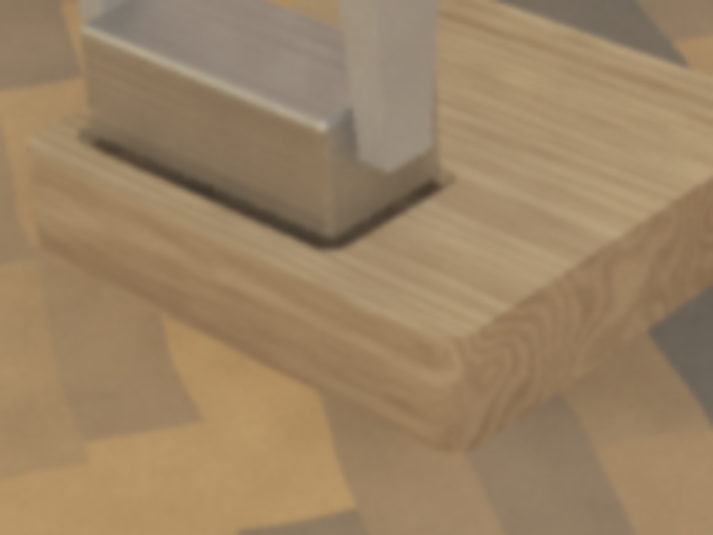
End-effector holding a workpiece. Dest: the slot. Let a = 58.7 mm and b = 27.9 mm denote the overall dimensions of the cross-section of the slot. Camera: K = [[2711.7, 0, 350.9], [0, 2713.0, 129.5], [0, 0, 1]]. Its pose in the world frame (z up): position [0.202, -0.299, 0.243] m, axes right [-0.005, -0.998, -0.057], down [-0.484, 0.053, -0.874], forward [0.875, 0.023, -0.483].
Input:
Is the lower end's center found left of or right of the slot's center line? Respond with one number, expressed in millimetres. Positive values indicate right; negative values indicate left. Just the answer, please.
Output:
0
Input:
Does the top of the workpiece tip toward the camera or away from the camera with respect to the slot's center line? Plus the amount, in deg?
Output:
0°
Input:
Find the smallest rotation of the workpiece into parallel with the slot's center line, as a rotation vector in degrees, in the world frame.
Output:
[0, 0, 0]
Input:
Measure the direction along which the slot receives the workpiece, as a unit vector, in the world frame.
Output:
[0.00, 0.00, -1.00]
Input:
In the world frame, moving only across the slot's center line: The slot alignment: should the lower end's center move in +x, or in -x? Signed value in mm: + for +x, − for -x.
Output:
0
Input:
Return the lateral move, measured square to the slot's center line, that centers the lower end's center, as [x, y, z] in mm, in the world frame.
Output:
[0.0, 0.0, 0.0]
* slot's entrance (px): [262, 155]
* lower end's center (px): [262, 155]
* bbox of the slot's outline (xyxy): [83, 74, 449, 247]
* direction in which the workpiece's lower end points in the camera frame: [0.06, 0.87, 0.48]
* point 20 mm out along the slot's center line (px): [253, 49]
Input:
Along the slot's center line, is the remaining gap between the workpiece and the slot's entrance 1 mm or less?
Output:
yes
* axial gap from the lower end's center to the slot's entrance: 0 mm
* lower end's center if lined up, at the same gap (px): [262, 155]
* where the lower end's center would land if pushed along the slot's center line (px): [262, 155]
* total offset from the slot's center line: 0 mm
